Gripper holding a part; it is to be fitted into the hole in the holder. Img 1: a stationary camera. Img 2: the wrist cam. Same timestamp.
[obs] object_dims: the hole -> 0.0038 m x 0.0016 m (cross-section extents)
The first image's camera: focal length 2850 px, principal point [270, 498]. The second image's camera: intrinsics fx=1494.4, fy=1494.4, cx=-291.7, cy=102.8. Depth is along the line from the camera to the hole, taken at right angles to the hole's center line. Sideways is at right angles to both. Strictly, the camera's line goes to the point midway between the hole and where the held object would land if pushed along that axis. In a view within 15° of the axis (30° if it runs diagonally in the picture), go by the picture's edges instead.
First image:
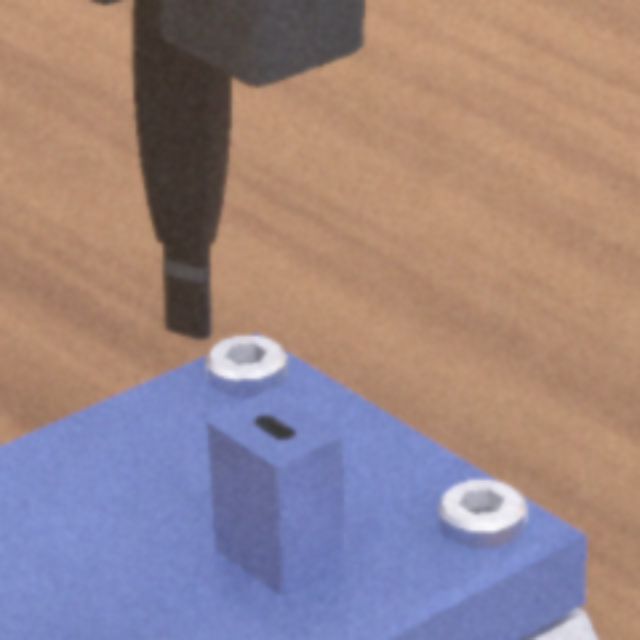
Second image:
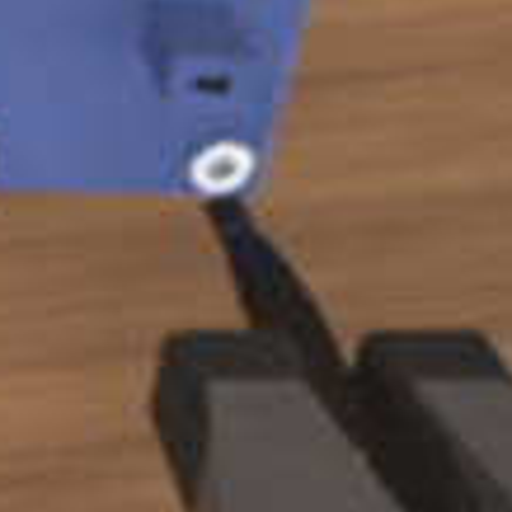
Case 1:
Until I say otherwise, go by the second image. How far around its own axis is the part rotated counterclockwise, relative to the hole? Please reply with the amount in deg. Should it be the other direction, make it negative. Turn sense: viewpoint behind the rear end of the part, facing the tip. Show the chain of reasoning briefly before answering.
Across its tip, its midline runs from [201, 207] to [239, 195]
Matched to the hole, that would run from [201, 201] to [239, 201]
So it's rolled about 22° counterclockwise
Answer: 22

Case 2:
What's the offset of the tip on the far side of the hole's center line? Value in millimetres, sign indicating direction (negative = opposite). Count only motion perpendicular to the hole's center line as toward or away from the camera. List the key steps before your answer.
The second image: tip at [220, 201], hole at [212, 85]
The first image: tip at [188, 331], hole at [274, 427]
Let g be the gap along the axis, d the offset away from the second image's camera, and s the offset to the right in the second image
s ≈ -3.9 mm
In the second image it looks 10.1 mm out along the axis: 0.59 g + 0.81 d + 0.02 s = 10.1
In the first image it looks 6.8 mm out along the axis: 0.84 g - 0.5 d - 0.21 s = 6.8
Solving: g = 10.2 mm, d = 5.1 mm
Answer: 5.1

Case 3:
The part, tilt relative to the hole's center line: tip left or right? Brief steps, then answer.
Tip at [220, 201]
20 mm back along its center line: [293, 341]
If it were straight, that would be at [285, 347]
The difference has a component of 9.9 px right
At about 12.71 px/mm, that's 9.9 / 12.71 = 0.8 mm
Its rear end leans asin(0.8 / 20) = 2° that way, so its tip points left
Answer: Left

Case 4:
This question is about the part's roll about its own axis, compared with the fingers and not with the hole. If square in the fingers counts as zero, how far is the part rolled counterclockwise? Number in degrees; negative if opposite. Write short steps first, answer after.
Across its tip, its midline runs from [201, 207] to [239, 195]
Square in the fingers, that would run from [201, 201] to [239, 201]
So it's rolled about 21° counterclockwise
Answer: 21

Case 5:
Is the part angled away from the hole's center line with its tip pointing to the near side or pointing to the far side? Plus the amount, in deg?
1 degree to the far side

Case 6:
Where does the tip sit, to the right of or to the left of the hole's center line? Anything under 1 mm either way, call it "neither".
Left
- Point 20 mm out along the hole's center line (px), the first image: [261, 178]
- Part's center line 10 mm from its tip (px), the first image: [185, 202]
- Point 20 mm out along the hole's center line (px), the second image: [274, 210]
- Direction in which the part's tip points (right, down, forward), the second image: [-0.01, -0.52, 0.85]
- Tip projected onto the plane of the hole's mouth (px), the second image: [192, 139]
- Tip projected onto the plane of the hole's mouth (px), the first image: [196, 456]

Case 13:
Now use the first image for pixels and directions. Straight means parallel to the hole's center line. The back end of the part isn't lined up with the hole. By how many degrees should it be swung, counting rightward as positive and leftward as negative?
-2°
